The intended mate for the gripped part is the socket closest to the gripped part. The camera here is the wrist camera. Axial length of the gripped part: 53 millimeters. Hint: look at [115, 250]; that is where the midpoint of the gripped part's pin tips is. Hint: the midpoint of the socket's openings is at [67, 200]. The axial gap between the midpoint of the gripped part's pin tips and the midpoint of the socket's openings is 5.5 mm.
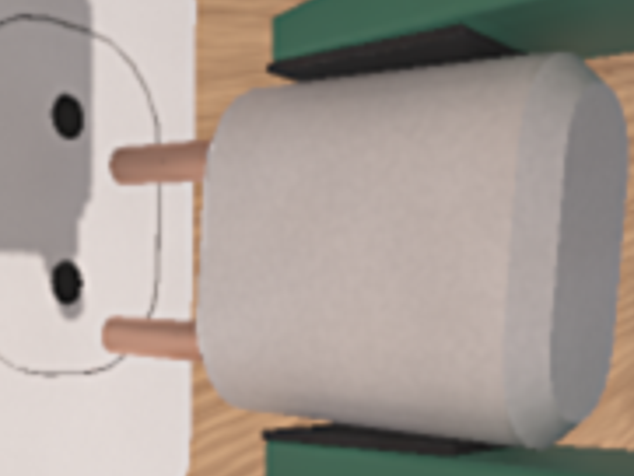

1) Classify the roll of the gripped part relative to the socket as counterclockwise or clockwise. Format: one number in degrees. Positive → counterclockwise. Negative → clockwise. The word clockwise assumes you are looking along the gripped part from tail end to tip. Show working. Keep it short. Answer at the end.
Across its tip, its midline runs from [110, 352] to [120, 147]
Matched to the socket, that would run from [110, 352] to [120, 147]
So it's rolled about 0°
Final answer: 0
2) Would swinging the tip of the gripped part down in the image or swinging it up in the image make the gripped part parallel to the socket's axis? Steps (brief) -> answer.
Tip at [115, 250]
50 mm back along its center line: [556, 254]
If it were straight, that would be at [558, 222]
The difference has a component of 32.4 px down in the image
At about 12.31 px/mm, that's 32.4 / 12.31 = 2.6 mm
Its tail end leans asin(2.6 / 50) = 3° that way, so its tip points up in the image
Final answer: down
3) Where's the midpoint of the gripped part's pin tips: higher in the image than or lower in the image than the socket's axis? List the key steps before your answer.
Tip at [115, 250], socket at [67, 200]
Gap along the axis ≈ 5.5 mm
Pushed straight in, it lands at [81, 253]
Its miss has a component of 54.0 px down in the image
Scale that way ≈ 8.7 px/mm
Offset = 54.0 / 8.7 = 6.2 mm
Final answer: lower
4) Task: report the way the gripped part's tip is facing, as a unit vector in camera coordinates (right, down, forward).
[-0.72, -0.09, 0.68]
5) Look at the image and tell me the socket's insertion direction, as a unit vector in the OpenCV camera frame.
[-0.72, -0.04, 0.69]
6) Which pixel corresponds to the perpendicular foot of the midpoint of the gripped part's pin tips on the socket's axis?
[101, 196]
